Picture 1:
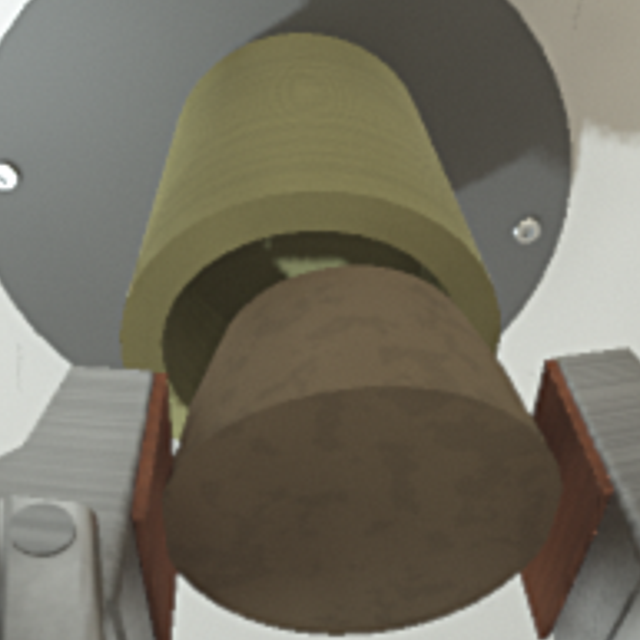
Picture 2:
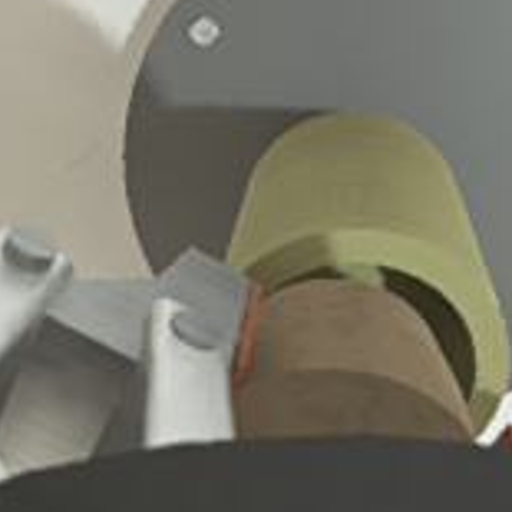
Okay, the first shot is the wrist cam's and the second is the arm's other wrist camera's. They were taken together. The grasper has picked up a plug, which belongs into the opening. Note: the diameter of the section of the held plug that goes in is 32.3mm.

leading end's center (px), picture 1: (346, 372)
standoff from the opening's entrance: 3 mm

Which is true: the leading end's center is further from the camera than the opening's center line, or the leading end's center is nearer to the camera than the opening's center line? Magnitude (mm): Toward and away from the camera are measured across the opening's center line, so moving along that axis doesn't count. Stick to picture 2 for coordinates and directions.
nearer, 2 mm
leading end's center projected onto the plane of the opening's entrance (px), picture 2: (333, 360)

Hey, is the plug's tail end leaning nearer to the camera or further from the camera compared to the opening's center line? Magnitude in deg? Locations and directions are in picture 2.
further, 2 deg

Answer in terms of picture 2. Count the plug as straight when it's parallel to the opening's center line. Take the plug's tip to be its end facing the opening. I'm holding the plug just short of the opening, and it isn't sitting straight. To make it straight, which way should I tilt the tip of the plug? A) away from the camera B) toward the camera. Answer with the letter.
A
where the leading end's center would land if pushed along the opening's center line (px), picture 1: (344, 356)
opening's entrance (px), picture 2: (355, 373)
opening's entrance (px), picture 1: (311, 355)
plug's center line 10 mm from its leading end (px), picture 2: (332, 420)
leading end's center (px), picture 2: (333, 372)
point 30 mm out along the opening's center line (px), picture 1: (324, 569)
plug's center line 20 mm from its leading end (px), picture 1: (360, 504)
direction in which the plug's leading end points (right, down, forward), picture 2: [0.02, -0.58, 0.82]

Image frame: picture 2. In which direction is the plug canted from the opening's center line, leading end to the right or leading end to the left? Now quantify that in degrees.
0 deg
